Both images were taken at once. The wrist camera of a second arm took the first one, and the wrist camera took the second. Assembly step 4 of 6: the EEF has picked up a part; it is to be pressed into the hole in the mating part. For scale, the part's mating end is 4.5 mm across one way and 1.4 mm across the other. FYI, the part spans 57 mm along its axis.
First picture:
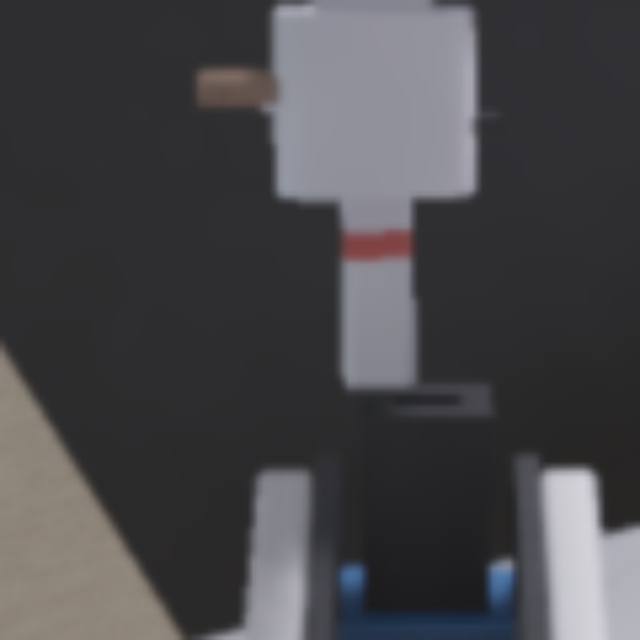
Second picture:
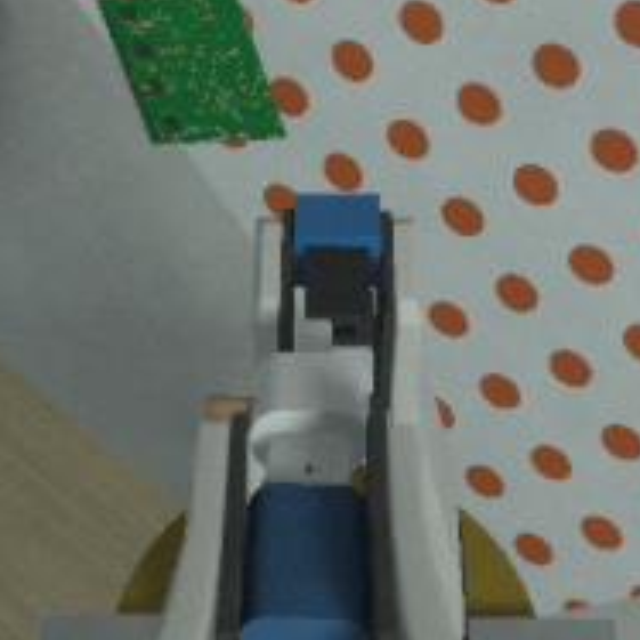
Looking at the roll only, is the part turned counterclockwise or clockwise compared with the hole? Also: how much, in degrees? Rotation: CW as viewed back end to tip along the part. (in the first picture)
Unclear from this view: probably between 20.0° clockwise and 9.0° counterclockwise. A closer look or another angle would help.
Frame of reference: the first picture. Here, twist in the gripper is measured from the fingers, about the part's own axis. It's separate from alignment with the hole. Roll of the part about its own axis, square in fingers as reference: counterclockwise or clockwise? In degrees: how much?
Hard to tell from this view: somewhere between 12.0° clockwise and 17.0° counterclockwise. A closer look or another angle would help.
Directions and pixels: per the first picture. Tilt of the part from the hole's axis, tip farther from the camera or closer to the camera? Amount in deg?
9.0° closer
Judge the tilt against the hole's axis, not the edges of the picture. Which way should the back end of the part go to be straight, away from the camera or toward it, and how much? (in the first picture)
Toward the camera, 9.0 degrees.
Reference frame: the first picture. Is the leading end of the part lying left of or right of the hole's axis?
Left
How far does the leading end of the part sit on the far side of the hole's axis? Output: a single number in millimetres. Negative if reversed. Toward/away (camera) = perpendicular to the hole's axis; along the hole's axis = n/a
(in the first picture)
2
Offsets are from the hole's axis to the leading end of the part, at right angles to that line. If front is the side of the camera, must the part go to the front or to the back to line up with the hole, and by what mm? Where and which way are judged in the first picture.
To the front, 2 mm.
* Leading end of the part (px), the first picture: [379, 384]
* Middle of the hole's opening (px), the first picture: [426, 400]
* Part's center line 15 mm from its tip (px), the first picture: [375, 161]
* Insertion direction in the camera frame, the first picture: [0.00, 0.98, 0.22]
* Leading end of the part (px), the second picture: [313, 324]
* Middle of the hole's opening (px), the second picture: [338, 331]
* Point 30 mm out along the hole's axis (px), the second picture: [341, 509]
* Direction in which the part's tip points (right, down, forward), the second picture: [0.02, -0.38, 0.92]
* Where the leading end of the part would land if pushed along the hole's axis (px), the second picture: [313, 321]
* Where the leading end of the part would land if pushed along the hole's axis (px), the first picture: [379, 391]
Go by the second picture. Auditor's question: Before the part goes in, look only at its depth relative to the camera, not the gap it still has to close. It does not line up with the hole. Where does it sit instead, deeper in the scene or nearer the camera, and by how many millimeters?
Nearer the camera, 2 mm
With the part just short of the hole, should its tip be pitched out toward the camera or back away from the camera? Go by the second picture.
Out toward the camera
